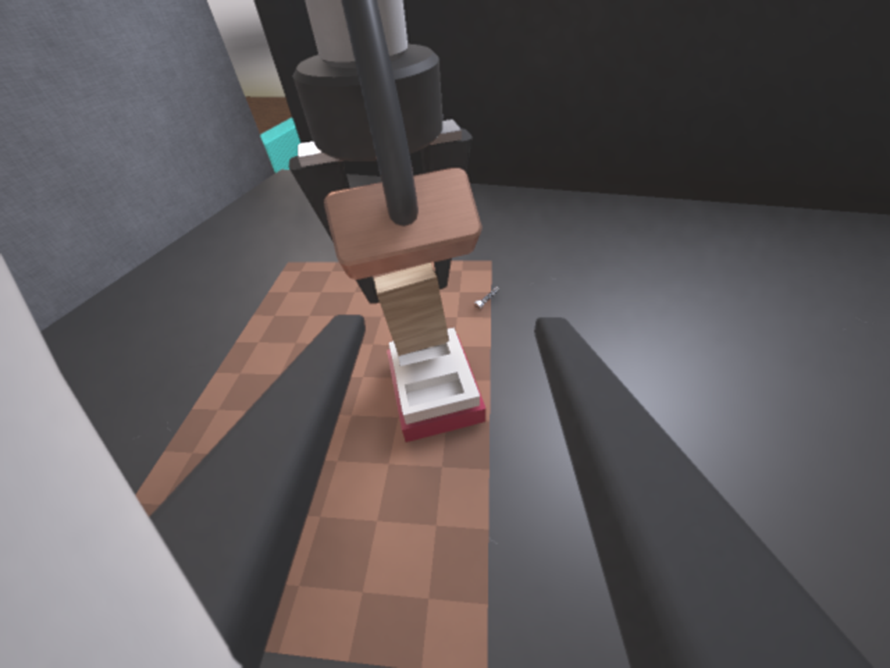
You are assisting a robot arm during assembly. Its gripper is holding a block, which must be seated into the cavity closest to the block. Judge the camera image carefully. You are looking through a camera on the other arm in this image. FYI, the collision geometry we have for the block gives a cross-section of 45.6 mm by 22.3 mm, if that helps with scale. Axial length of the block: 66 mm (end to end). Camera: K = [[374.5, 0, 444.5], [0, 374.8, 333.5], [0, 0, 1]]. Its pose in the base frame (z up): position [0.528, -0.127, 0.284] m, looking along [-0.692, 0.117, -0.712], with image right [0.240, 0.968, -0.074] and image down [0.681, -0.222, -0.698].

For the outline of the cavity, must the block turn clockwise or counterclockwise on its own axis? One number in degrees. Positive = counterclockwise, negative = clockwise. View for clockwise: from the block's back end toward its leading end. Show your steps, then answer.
Across its leading end, its midline runs from [397, 348] to [446, 334]
Matched to the cavity, that would run from [397, 348] to [446, 334]
So it's rolled about 0°
=> 0
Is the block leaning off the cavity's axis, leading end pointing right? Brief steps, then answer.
Leading end at [421, 341]
50 mm back along its center line: [409, 295]
If it were straight, that would be at [414, 296]
The difference has a component of 4.6 px left
At about 1.29 px/mm, that's 4.6 / 1.29 = 3.6 mm
Its back end leans asin(3.6 / 50) = 4° that way, so its leading end points right
=> yes
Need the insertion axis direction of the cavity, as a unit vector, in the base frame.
[0.00, 0.00, -1.00]
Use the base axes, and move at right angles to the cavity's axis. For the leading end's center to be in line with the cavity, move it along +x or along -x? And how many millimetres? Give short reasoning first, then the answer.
Move right ≈ -0.1 mm, along [0.08, 1.00, 0.00]
Move farther from the camera ≈ 2.0 mm, along [-1.00, 0.08, 0.00]
x: -0.1 × 0.08 + 2.0 × -1.0 = -2.0 mm
=> -x, 2.0 mm
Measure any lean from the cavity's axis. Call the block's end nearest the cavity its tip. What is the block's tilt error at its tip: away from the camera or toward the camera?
The tip is off by 4° toward the camera.
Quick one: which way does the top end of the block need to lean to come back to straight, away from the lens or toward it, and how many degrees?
Toward the lens, 4°
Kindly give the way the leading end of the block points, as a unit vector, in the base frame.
[0.08, 0.07, -0.99]
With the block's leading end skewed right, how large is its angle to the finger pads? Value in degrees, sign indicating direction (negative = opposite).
4
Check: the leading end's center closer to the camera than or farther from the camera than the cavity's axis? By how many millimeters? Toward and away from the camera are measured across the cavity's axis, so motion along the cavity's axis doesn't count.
closer, 2.0 mm
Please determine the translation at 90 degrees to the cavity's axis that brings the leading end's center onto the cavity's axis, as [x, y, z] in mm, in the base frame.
[-2.0, 0.0, 0.0]
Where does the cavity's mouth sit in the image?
[423, 350]
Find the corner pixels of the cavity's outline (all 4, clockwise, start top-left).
[396, 347], [445, 336], [451, 354], [400, 366]
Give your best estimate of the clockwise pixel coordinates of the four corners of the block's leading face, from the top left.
[395, 340], [443, 326], [449, 341], [399, 356]
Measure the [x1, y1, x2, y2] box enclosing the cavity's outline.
[396, 336, 451, 366]
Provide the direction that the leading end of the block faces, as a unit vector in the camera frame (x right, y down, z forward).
[0.16, 0.73, 0.66]
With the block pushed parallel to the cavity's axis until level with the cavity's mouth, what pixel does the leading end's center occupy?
[423, 352]
